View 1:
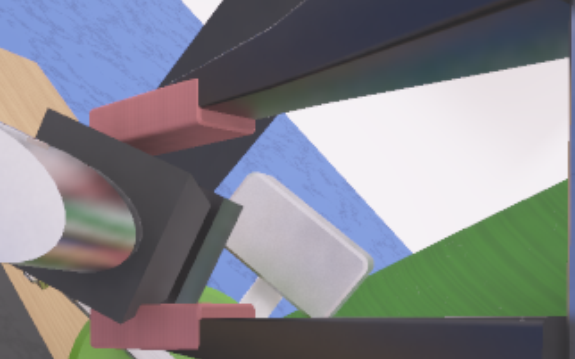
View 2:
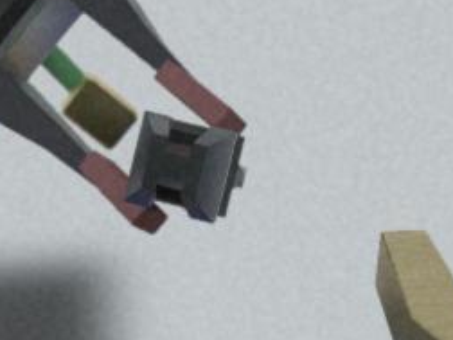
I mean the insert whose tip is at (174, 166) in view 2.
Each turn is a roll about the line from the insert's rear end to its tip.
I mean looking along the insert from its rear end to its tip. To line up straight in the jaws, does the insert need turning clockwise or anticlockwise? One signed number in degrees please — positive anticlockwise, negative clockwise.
26.7
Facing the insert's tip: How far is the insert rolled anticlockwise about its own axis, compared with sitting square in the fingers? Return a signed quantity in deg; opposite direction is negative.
26.7
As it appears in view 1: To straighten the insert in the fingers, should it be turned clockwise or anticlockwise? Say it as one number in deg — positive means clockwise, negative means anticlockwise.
-26.7
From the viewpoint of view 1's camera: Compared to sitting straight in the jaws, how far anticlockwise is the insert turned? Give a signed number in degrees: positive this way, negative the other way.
-26.7
